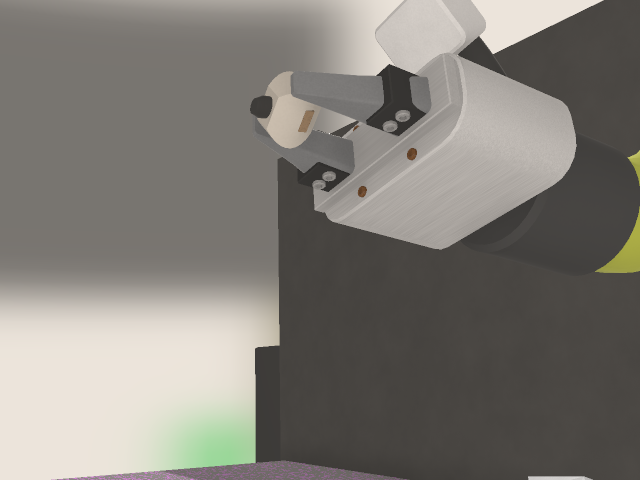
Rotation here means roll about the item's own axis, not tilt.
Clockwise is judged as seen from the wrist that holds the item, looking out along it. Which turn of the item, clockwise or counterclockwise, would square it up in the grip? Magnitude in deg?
29 degrees counterclockwise
